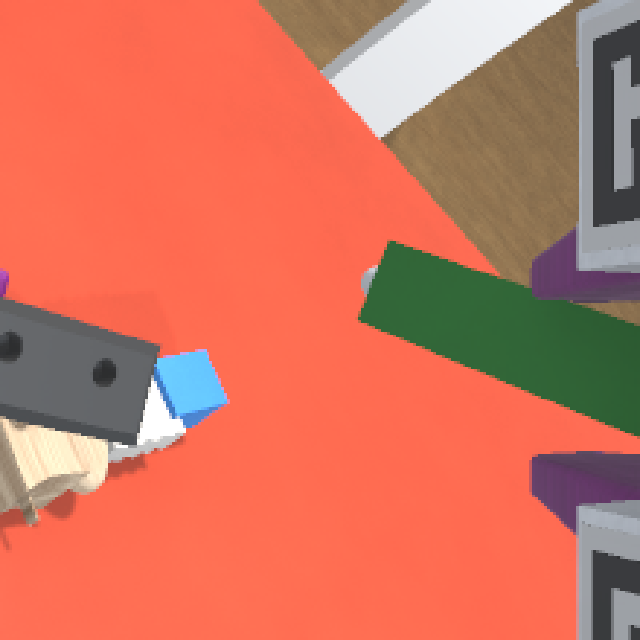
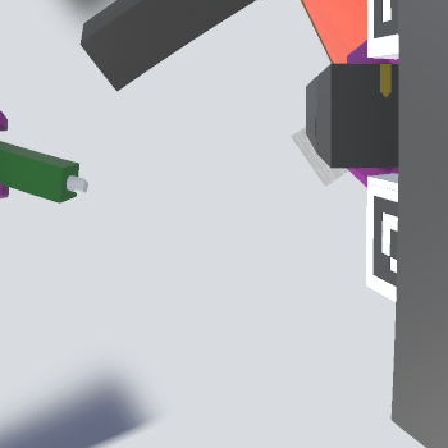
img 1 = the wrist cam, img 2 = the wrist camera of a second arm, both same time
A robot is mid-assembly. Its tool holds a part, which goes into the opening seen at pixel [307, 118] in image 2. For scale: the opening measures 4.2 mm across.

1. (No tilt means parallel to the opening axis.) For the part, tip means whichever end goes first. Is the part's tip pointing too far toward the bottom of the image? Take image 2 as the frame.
Yes

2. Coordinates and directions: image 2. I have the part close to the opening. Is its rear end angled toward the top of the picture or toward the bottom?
Top

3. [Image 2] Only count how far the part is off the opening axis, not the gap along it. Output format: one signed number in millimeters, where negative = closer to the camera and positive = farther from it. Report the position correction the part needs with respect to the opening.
3

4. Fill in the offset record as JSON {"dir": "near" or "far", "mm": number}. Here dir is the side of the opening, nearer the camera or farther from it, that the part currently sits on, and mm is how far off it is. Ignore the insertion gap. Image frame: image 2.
{"dir": "near", "mm": 3}

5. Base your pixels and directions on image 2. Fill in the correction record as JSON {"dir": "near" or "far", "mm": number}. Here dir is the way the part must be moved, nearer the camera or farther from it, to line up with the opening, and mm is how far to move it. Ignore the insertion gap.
{"dir": "far", "mm": 3}

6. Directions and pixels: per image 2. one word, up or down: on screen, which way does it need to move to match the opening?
up
